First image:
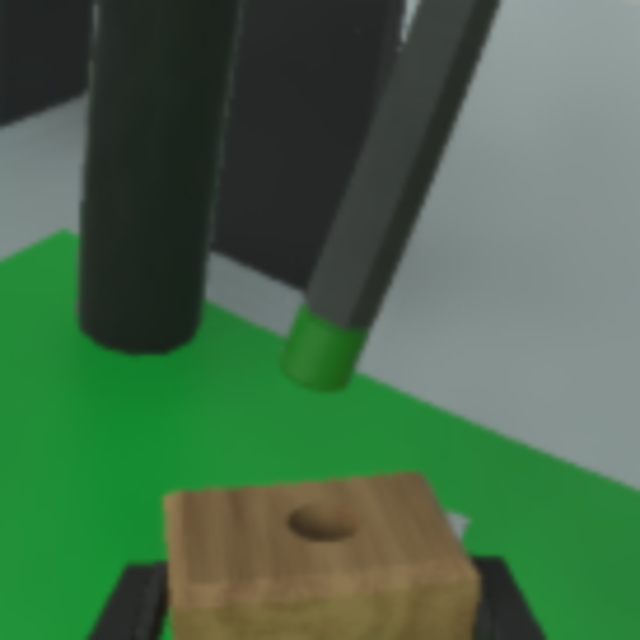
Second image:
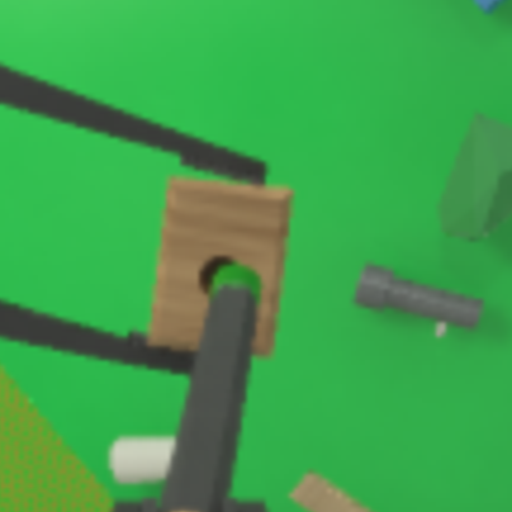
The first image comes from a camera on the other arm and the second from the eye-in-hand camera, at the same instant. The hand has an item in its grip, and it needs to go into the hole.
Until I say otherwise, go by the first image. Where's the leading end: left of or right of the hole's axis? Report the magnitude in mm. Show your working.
Leading end at (310, 377), hole at (325, 521)
Gap along the axis ≈ 22.2 mm
Pushed straight in, it lands at (310, 509)
Its miss has a component of 15.6 px left
Scale that way ≈ 6.89 px/mm
Offset = 15.6 / 6.89 = 2.3 mm
Answer: left, 2.3 mm
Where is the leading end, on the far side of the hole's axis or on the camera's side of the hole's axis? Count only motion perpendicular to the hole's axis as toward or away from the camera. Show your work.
Leading end at (310, 377), hole at (325, 521)
Gap along the axis ≈ 22.2 mm
Pushed straight in, it lands at (310, 509)
Its miss has a component of 12.2 px away from the camera
Scale that way ≈ 3.52 px/mm
Offset = 12.2 / 3.52 = 3.5 mm
Answer: far side
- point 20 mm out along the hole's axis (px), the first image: (326, 401)
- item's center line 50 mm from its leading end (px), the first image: (443, 44)
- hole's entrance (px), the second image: (222, 278)
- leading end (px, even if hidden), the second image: (238, 283)
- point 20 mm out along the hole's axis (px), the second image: (220, 287)
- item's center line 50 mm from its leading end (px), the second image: (213, 409)
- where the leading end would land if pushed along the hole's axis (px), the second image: (238, 273)
